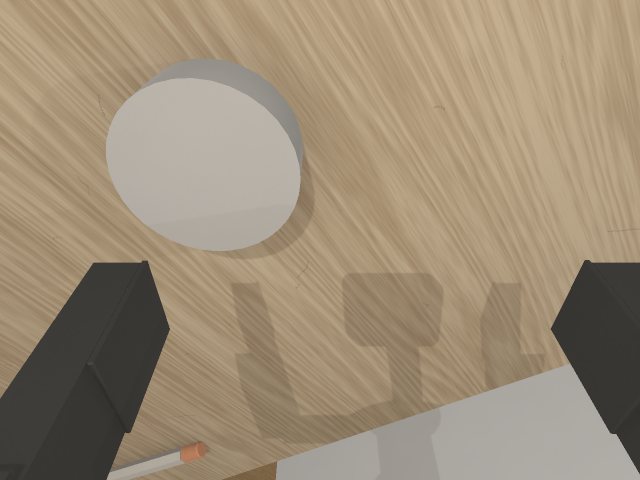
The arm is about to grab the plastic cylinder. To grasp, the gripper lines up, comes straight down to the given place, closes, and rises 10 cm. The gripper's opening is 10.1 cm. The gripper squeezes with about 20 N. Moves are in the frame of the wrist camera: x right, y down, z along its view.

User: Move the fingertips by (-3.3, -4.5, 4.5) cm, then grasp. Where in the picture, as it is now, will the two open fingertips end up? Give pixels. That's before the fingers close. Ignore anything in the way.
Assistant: (116, 154) and (397, 153)

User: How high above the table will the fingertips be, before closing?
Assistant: 0.5 cm

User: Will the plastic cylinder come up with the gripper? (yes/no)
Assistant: yes

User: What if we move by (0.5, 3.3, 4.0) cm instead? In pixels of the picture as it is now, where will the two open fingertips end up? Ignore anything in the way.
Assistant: (217, 376) and (509, 376)

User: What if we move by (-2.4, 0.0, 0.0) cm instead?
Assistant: (64, 296) and (469, 296)

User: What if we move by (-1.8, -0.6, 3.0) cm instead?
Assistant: (141, 265) and (454, 265)

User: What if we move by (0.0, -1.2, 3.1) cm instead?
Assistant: (197, 245) and (508, 245)

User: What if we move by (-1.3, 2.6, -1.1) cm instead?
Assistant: (83, 421) and (536, 422)

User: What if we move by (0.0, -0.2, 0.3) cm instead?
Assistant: (165, 285) and (557, 285)

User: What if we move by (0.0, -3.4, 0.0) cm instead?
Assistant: (159, 161) and (565, 160)
